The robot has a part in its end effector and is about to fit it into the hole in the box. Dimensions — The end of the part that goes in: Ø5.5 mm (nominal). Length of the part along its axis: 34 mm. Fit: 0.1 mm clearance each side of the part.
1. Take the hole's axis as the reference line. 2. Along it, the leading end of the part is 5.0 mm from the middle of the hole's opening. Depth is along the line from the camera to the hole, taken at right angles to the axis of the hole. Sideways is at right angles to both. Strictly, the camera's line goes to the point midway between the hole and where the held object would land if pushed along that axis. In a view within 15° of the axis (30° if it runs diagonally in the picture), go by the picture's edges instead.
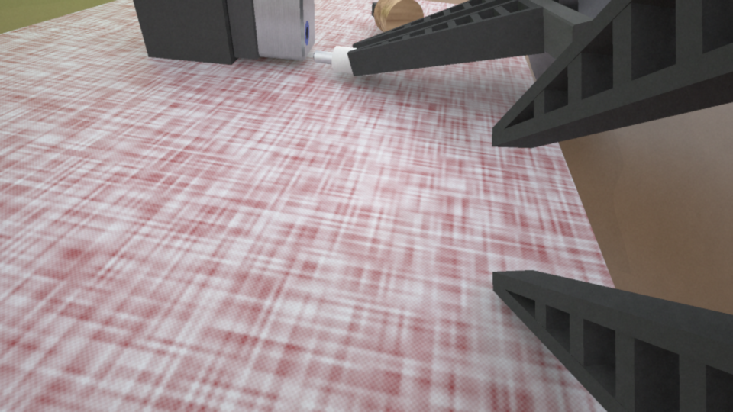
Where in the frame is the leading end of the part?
(314, 56)
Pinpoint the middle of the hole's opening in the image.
(307, 33)
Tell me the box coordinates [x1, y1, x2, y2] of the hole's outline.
[305, 26, 308, 39]
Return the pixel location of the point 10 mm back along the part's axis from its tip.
(334, 58)
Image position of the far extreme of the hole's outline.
(308, 33)
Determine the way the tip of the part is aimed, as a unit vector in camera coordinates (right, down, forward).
[-0.96, -0.20, 0.22]
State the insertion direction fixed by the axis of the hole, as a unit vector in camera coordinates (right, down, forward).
[-0.99, -0.10, 0.02]
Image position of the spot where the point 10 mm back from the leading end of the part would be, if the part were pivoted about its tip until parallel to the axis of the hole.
(335, 58)
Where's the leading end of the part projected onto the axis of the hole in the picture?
(317, 34)
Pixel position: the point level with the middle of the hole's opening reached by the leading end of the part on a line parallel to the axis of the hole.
(304, 55)
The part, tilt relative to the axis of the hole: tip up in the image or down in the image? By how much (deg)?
1.2° up
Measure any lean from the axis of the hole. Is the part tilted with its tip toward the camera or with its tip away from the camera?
It's tilted 13.0° with its tip away from the camera.
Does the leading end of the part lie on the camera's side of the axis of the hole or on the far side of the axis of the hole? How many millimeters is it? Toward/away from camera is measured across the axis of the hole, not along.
Hard to tell from this view: probably between 7.0 mm to the camera's side and 4.0 mm to the far side. I'd look again from closer, or from another side.
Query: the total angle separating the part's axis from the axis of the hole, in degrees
13.1
